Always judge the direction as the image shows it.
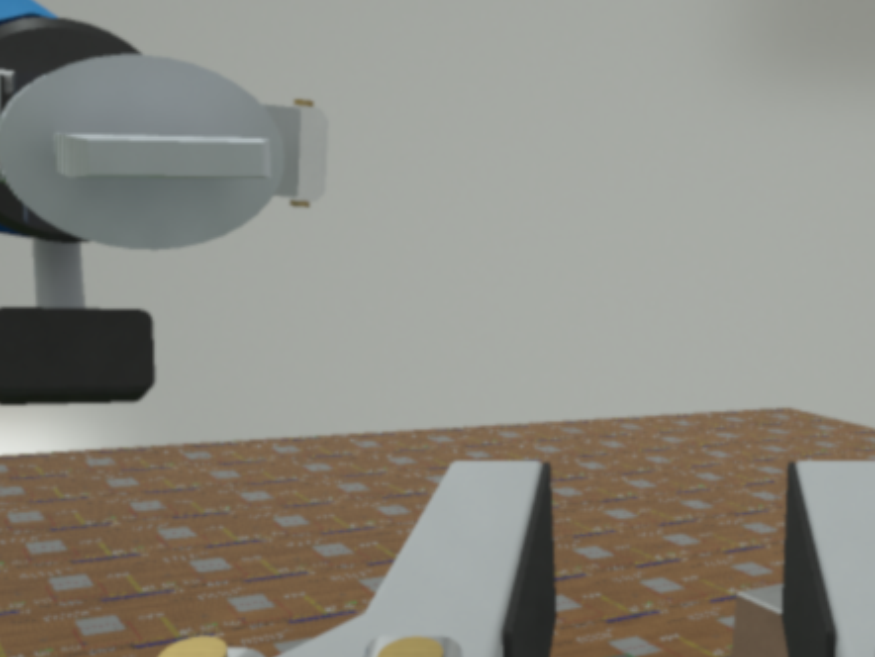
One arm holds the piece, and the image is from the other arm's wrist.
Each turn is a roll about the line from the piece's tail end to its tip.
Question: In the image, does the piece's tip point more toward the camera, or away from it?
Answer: toward

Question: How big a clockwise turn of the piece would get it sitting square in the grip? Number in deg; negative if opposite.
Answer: 4
